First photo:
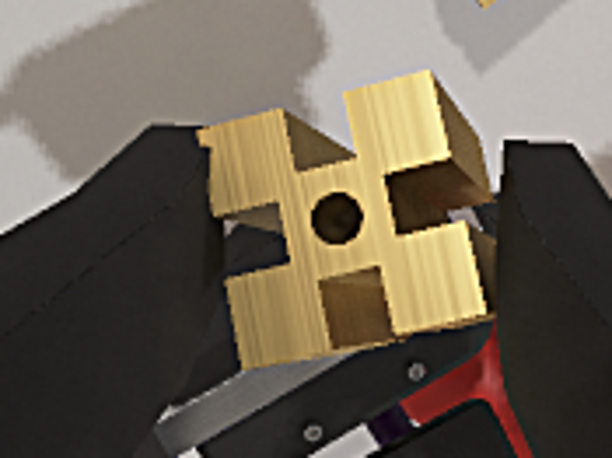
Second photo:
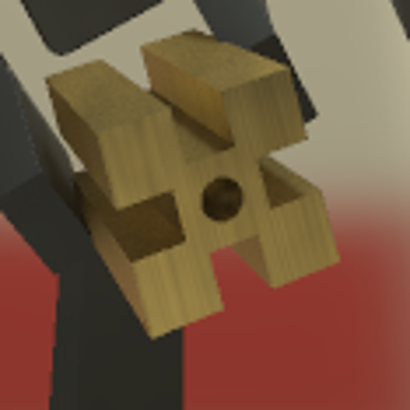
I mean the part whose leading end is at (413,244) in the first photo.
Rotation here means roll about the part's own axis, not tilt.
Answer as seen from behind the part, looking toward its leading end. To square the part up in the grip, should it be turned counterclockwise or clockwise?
Clockwise
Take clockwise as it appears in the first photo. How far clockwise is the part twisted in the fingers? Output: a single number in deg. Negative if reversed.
-15.2
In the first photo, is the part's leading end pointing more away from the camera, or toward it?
Away
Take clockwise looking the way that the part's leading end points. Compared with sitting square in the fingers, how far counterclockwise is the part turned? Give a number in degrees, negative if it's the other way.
15.2
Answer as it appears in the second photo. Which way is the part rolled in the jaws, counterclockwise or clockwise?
Clockwise
